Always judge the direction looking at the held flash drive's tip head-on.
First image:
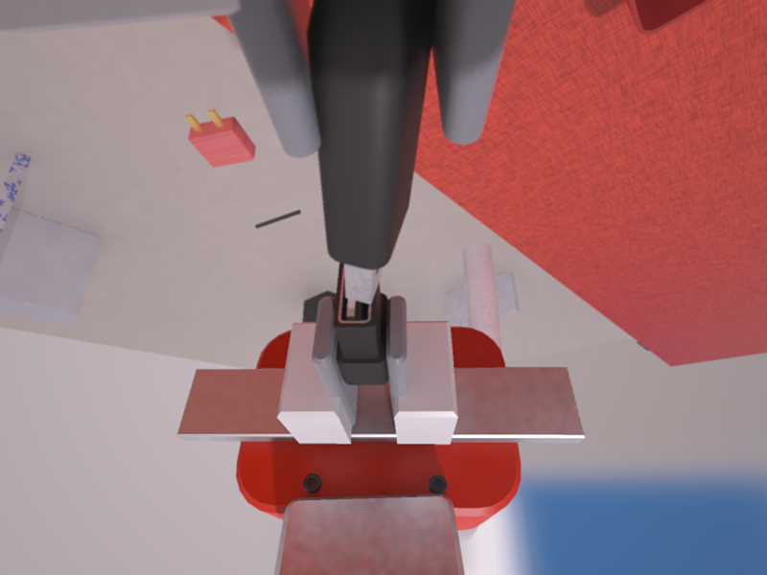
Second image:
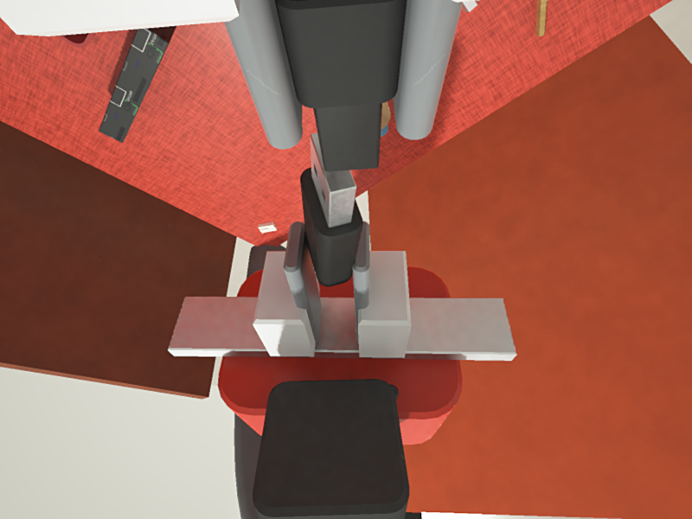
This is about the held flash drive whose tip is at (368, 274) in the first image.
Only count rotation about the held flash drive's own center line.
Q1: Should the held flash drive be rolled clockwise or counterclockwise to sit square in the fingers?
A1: Clockwise
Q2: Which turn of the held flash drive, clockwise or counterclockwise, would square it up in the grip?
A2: Clockwise
